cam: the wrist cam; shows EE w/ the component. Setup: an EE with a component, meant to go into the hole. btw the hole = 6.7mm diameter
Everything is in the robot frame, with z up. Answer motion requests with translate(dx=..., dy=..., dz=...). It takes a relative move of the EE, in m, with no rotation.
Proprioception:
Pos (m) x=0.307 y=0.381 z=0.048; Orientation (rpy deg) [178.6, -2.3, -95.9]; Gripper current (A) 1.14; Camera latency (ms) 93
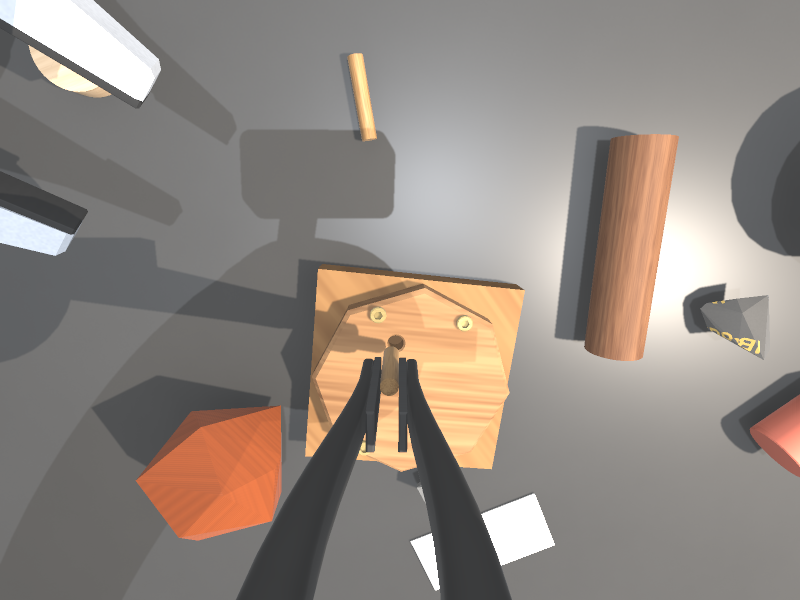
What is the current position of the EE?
x=0.307 y=0.381 z=0.048
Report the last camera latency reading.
93 ms
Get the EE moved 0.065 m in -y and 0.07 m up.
translate(dx=0.000, dy=-0.065, dz=0.070)
